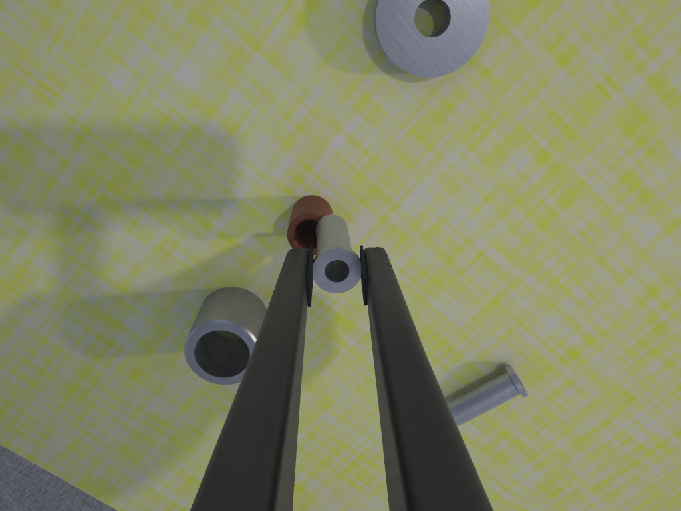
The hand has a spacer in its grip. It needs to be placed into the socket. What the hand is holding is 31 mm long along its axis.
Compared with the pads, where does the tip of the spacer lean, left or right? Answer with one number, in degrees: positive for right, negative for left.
-3
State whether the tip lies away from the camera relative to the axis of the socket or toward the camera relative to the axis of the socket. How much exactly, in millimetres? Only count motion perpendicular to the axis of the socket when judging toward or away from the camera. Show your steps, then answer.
Tip at [331, 229], socket at [309, 235]
Gap along the axis ≈ 3.9 mm
Pushed straight in, it lands at [331, 225]
Its miss has a component of 11.6 px toward the camera
Scale that way ≈ 2.85 px/mm
Offset = 11.6 / 2.85 = 4.1 mm
Answer: Toward, 4.1 mm
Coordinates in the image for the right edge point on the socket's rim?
[325, 236]
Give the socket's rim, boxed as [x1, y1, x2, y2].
[294, 220, 325, 249]
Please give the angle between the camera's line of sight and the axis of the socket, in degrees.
21°
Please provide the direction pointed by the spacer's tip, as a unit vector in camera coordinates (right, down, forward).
[-0.06, -0.42, 0.91]
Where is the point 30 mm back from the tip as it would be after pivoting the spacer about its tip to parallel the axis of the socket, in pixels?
[331, 267]
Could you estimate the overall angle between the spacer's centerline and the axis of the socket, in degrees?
3°
